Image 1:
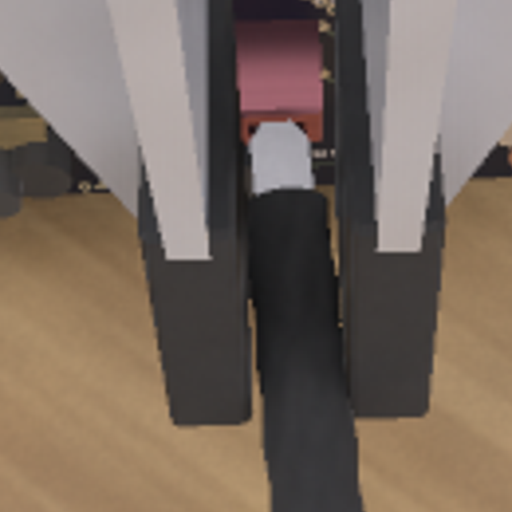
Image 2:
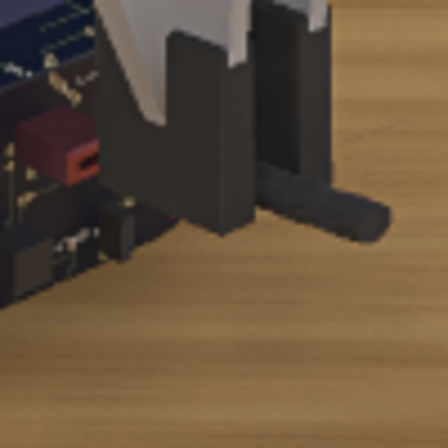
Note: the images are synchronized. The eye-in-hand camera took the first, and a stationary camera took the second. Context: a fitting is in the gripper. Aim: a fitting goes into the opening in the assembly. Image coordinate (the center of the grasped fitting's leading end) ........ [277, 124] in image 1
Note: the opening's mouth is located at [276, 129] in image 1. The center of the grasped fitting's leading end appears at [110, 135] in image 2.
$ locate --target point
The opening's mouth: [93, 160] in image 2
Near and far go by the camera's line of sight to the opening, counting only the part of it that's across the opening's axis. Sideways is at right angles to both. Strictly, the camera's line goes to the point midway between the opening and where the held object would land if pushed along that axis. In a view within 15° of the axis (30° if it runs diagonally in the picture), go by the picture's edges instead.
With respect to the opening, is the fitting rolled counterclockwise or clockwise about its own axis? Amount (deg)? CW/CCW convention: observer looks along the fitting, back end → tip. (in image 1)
Unclear from this view: probably between 16 degrees clockwise and 13 degrees counterclockwise. I'd look again from closer, or from another side.
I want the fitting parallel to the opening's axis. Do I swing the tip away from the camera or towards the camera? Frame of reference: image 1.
towards
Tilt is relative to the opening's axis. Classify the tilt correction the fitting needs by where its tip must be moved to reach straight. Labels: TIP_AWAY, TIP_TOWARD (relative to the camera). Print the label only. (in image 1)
TIP_TOWARD
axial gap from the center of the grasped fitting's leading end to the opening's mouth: 2.7 mm
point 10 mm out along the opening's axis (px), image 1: [280, 231]
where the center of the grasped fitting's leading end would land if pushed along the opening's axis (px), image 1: [276, 97]
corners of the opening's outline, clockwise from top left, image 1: [247, 124], [306, 122], [306, 134], [248, 136]
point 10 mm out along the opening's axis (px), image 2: [151, 191]
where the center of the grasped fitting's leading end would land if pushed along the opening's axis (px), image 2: [95, 127]
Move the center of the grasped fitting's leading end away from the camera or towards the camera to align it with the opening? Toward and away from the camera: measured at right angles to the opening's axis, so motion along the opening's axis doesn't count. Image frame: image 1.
away
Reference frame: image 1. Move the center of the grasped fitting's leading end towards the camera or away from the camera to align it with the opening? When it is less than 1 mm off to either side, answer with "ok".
away
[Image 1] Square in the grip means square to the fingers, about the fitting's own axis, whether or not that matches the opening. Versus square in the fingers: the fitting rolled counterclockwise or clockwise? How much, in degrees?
Can't tell exactly from this view: probably between 20 degrees clockwise and 9 degrees counterclockwise. I'd look again from closer, or from another side.
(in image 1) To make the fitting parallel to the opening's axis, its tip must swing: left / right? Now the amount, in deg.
right, 3 degrees
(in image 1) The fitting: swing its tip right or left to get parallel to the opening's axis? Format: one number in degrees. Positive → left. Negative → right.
-3
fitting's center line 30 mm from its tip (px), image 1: [310, 443]
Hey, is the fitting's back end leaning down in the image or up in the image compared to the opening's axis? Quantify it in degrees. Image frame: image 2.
up, 7 degrees
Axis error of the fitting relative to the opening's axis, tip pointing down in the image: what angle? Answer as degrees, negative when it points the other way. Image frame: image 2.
7
